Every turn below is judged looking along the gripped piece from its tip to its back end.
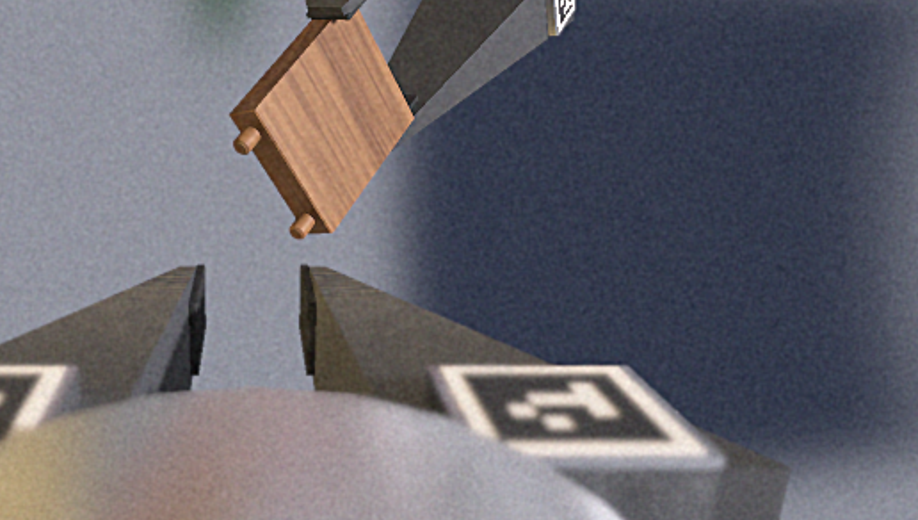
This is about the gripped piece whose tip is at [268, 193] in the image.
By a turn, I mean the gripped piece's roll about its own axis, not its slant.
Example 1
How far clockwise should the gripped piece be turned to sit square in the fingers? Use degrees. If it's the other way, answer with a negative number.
+16
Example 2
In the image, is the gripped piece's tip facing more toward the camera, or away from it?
Toward
